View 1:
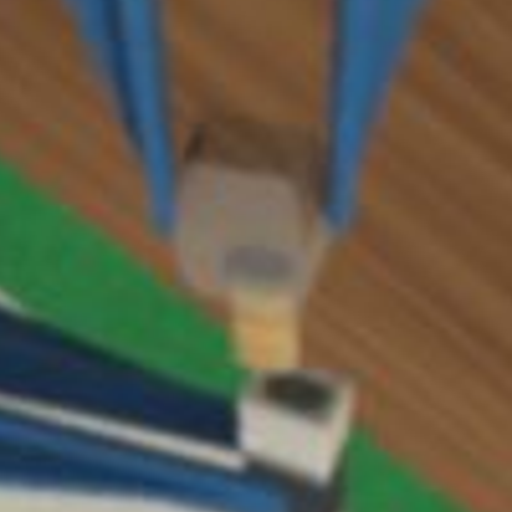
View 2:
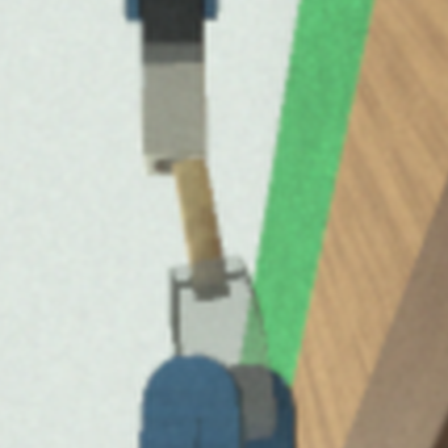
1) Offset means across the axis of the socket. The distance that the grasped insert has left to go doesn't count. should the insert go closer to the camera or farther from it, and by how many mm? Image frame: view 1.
closer to the camera, 4 mm
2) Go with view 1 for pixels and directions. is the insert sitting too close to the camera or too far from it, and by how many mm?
too far from the camera, 4 mm
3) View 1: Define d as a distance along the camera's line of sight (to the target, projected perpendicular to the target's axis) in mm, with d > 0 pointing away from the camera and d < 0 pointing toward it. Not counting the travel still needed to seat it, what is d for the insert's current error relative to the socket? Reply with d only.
4
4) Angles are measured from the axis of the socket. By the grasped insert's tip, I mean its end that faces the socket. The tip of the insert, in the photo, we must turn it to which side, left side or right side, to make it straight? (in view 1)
left
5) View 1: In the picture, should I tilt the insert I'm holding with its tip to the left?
Yes
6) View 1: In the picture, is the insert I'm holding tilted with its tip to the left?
No
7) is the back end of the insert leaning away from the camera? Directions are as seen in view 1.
yes
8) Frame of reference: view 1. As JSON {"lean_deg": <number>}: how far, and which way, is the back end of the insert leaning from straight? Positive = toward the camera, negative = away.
{"lean_deg": -10}
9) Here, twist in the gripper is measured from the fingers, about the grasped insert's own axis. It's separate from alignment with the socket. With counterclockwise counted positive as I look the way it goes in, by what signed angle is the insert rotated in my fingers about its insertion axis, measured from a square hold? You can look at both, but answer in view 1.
-20°
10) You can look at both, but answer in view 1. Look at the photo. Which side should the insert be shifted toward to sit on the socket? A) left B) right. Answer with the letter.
B
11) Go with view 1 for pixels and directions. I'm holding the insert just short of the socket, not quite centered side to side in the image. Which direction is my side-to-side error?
Leftward.
